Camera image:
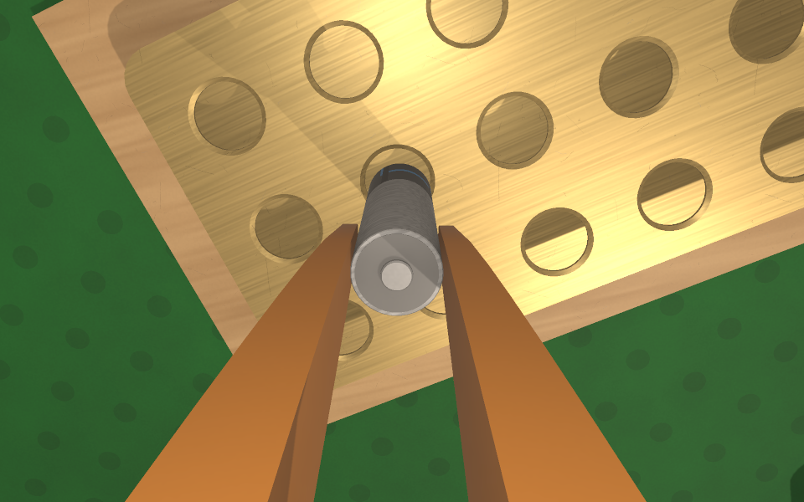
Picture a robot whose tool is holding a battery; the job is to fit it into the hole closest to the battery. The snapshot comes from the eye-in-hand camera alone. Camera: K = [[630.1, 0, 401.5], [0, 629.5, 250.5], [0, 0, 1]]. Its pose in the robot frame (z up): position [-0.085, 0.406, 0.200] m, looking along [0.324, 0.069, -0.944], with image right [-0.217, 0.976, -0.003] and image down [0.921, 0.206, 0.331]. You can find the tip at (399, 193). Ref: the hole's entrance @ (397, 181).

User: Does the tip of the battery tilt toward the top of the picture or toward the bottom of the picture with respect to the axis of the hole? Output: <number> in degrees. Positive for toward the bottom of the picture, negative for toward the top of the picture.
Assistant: 0

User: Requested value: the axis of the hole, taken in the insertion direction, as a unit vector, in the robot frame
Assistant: [0.00, 0.00, -1.00]

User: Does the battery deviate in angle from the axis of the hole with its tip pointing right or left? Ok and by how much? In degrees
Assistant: 0 deg

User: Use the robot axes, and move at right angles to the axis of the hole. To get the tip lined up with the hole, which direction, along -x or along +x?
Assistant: -x

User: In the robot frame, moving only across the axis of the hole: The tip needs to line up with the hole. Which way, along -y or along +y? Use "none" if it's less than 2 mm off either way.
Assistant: none

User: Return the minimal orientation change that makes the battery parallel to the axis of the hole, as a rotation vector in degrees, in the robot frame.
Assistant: [0, 0, 0]

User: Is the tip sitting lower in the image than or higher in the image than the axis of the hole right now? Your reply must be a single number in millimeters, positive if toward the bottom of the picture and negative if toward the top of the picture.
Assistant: 2

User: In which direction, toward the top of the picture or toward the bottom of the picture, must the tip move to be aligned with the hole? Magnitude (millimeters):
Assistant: 2 mm up

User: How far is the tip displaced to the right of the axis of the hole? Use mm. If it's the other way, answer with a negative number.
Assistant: 1

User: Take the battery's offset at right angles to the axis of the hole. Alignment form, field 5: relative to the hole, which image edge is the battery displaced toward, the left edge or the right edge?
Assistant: Right edge

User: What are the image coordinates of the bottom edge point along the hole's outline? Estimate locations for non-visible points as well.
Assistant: (397, 213)

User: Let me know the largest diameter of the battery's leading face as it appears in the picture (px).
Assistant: 62

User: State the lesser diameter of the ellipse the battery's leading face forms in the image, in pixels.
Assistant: 60

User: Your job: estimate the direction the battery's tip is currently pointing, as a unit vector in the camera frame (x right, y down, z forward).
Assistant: [0.01, -0.33, 0.95]

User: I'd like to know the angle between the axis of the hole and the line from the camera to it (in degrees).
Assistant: 13

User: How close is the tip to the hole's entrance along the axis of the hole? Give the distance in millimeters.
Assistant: Can't tell exactly from nearly end-on: roughly 0 to 14 mm. A look from the side would settle it.

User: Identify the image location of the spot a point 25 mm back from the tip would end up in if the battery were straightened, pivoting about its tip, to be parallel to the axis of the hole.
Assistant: (399, 218)

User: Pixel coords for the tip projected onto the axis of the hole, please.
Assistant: (397, 186)

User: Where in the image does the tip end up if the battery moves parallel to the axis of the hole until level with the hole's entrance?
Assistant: (399, 189)
